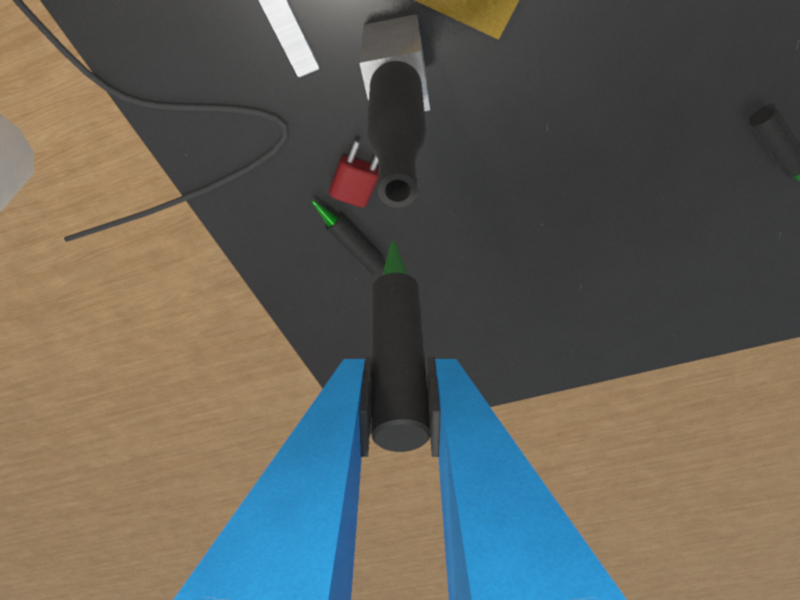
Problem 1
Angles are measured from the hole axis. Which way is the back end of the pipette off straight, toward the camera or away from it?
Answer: Away from the camera, by 3.4°.
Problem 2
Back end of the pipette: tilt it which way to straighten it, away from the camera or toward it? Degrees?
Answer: Toward the camera, 3.4°
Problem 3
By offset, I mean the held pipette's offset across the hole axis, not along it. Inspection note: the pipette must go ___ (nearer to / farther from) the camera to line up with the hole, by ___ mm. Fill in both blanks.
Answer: Farther from, 2.5 mm
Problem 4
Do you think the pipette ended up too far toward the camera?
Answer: Yes
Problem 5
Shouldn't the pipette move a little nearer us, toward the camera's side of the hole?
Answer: No
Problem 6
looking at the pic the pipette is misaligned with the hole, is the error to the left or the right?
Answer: to the left
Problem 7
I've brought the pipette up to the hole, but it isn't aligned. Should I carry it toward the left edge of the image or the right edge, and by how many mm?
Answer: The right edge, 2.1 mm
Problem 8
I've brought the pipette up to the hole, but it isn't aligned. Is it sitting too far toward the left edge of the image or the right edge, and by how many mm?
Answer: The left edge, 2.1 mm
